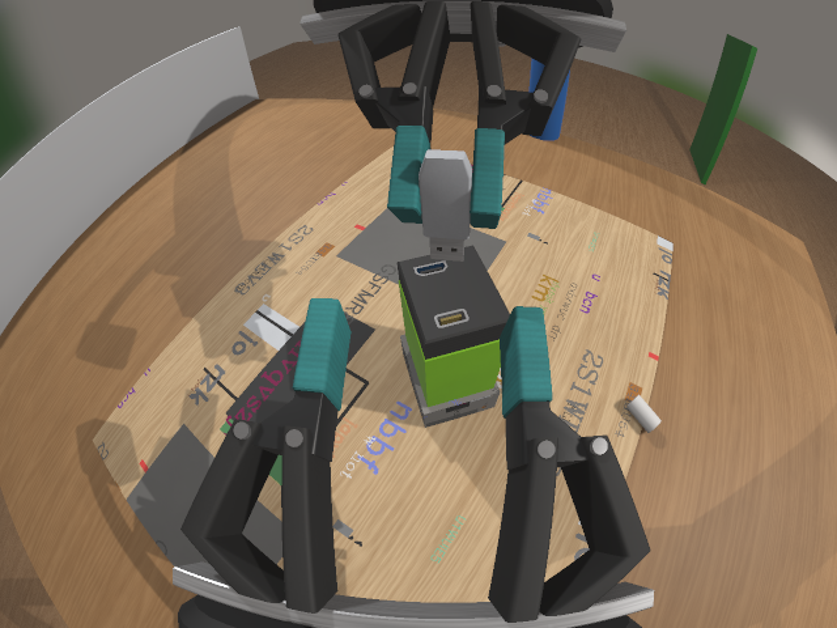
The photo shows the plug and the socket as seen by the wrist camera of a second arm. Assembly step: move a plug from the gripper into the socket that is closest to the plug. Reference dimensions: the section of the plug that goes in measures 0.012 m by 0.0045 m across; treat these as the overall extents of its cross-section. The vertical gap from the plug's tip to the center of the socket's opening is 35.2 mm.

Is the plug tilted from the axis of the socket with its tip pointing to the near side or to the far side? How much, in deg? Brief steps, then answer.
If it were straight, the plug would be seen about 45° from end-on
It's seen about 45° from end-on
Its tail end leans 45 - 45 = 0°
Final answer: 0 degrees
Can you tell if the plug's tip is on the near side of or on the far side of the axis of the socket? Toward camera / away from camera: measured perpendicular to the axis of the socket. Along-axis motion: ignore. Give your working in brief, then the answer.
Tip at (447, 256), socket at (451, 318)
Gap along the axis ≈ 35.2 mm
Pushed straight in, it lands at (446, 312)
Its miss has a component of 5.1 px to the far side
Scale that way ≈ 1.83 px/mm
Offset = 5.1 / 1.83 = 2.8 mm
Final answer: far side
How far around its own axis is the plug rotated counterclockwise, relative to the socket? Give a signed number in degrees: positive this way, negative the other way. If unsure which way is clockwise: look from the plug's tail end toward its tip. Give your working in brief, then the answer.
Across its tip, its midline runs from (431, 255) to (463, 257)
Matched to the socket, that would run from (431, 260) to (462, 252)
So it's rolled about 25° clockwise
Final answer: -25
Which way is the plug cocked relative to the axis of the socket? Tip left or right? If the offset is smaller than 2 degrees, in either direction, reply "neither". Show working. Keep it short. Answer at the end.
Tip at (447, 256)
30 mm back along its center line: (446, 189)
If it were straight, that would be at (448, 188)
The difference has a component of 2.4 px left
At about 3.21 px/mm, that's 2.4 / 3.21 = 0.7 mm
Its tail end leans asin(0.7 / 30) = 1° that way, so its tip points right
Final answer: neither
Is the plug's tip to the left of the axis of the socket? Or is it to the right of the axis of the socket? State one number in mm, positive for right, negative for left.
-2.6
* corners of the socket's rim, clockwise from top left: (436, 317), (463, 310), (466, 319), (439, 326)
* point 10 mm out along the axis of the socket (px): (452, 304)
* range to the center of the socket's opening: 15.8 cm
